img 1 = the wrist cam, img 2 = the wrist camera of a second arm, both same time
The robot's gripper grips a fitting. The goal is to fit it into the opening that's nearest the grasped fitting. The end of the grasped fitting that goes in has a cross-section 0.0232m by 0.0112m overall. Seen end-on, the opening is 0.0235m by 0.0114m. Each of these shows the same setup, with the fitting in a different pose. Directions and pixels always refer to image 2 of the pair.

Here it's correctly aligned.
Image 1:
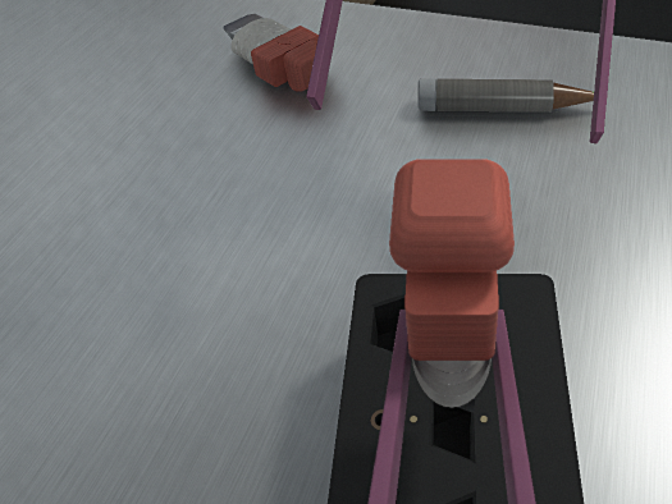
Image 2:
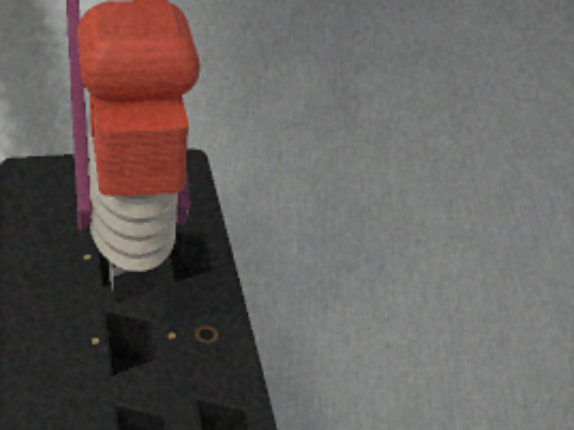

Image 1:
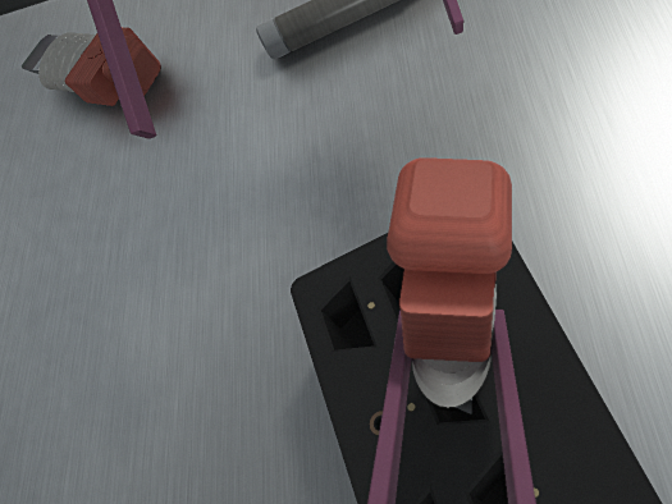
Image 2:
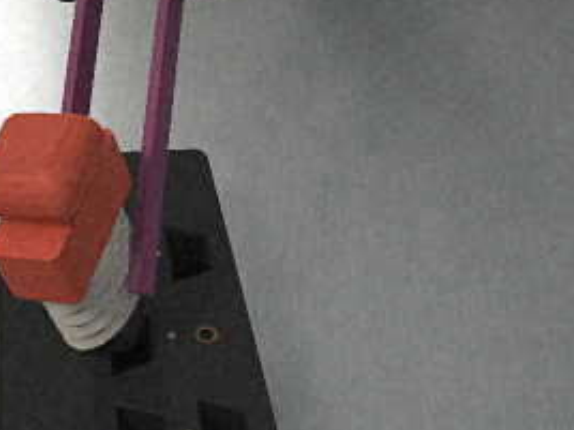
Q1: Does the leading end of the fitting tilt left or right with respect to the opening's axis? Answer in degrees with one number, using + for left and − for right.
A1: -16
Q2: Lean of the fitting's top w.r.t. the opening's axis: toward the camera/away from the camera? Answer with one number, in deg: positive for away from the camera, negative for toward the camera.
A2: -10
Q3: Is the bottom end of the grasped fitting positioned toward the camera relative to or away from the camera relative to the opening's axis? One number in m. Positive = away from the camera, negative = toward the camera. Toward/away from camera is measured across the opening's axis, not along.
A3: -0.0004

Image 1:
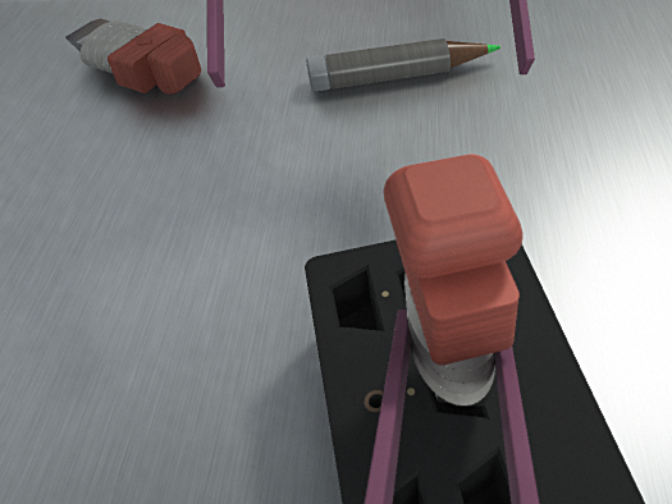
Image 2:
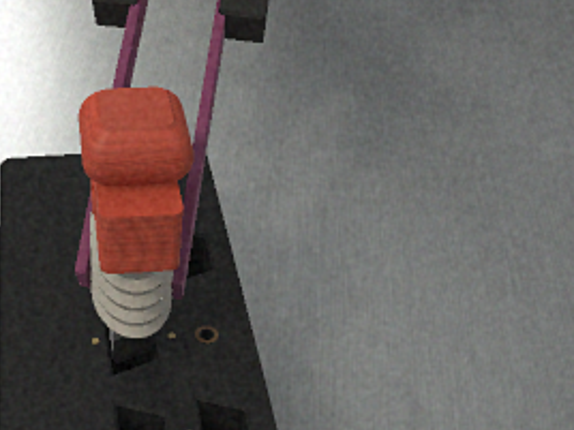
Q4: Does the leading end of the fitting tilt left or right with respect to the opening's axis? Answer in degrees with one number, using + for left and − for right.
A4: 0
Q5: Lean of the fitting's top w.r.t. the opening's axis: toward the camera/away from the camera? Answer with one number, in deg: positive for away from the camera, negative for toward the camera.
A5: 0
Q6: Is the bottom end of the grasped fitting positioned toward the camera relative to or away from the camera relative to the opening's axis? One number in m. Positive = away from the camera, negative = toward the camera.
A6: -0.0001

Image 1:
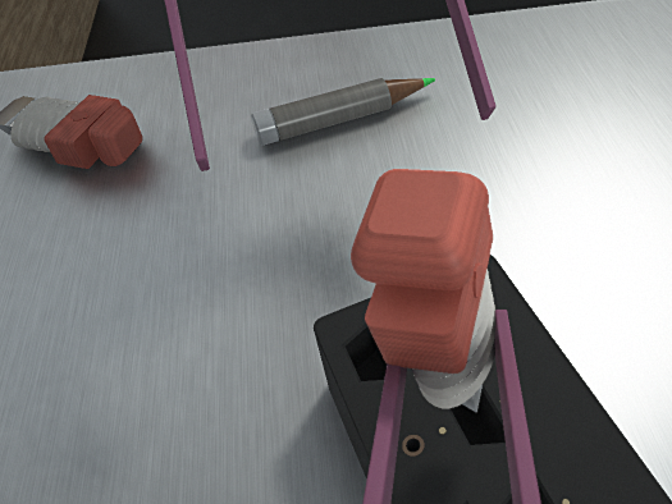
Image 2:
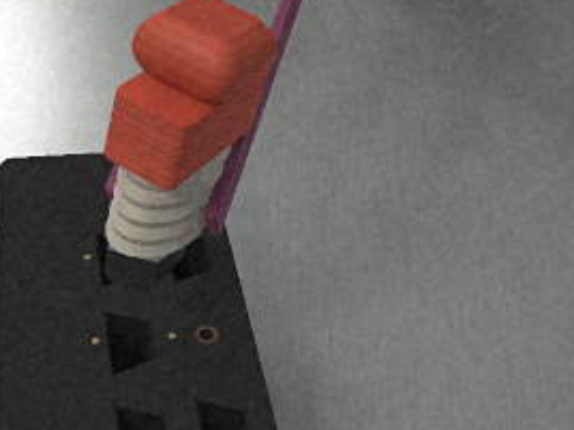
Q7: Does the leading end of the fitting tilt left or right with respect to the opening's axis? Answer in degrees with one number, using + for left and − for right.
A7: +10
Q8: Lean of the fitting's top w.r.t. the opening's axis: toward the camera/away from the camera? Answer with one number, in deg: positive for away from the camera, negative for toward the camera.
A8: 0
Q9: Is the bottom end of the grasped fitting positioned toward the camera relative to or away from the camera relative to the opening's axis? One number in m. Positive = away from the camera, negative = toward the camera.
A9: -0.0001

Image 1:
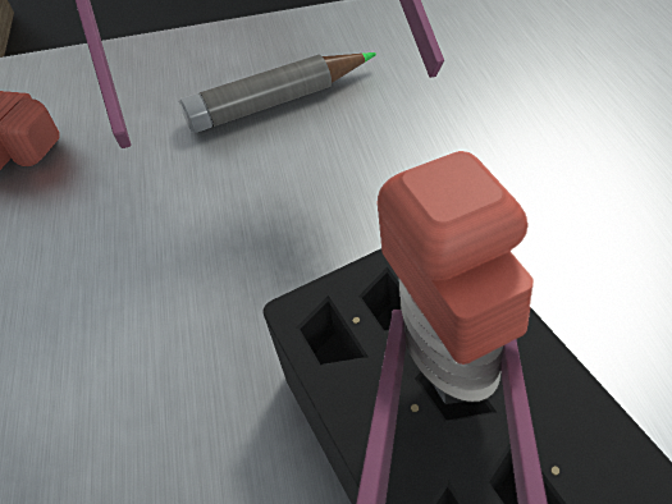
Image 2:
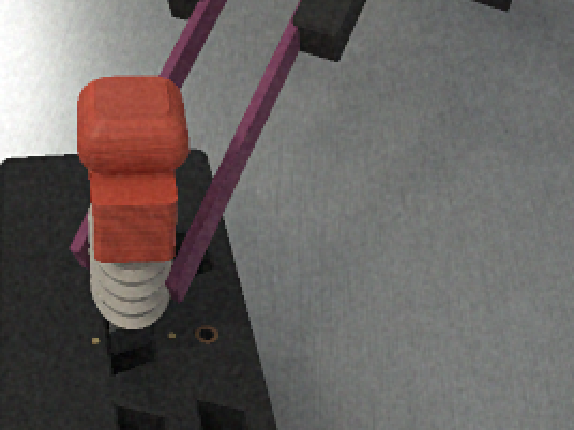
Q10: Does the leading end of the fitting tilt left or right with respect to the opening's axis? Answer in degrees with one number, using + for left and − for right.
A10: -1
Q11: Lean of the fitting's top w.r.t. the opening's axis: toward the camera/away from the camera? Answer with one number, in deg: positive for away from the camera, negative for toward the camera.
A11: 0
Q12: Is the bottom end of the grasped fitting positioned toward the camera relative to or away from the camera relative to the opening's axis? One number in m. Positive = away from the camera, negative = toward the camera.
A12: 0.0000

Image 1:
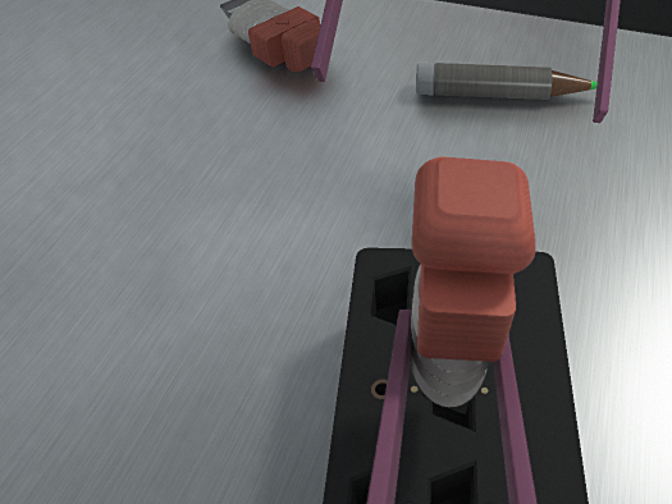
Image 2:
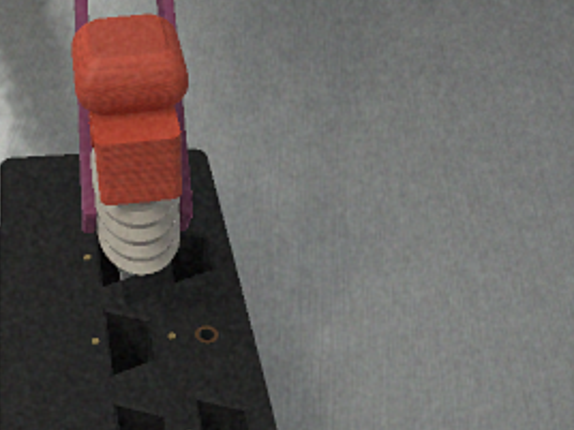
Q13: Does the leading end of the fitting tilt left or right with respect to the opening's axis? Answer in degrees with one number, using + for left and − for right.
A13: -4
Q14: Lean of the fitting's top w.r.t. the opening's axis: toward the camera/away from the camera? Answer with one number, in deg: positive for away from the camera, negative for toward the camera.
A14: -1
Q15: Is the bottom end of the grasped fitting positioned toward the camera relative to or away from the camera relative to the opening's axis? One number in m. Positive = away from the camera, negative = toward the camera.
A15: +0.0063
